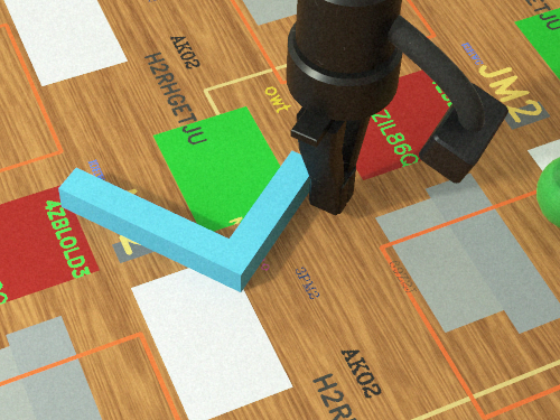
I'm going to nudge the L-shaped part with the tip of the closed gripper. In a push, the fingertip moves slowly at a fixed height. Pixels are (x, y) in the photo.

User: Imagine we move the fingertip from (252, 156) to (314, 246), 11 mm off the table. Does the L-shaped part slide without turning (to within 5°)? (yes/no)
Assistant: no
